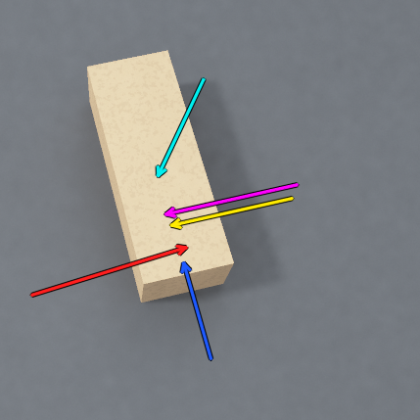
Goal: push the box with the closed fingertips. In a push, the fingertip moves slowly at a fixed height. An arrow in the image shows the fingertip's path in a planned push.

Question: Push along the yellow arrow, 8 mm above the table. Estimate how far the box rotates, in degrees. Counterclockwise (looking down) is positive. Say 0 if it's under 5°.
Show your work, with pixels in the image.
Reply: The push goes from [292, 198] to [171, 225].
In the image, it goes mostly left.
The center of mass is at [154, 174]. Projected to the push's height, it's at [153, 181].
The push's line passes below the center of mass.
Pushing left, below the center of mass, turns it clockwise.
Answer: -25
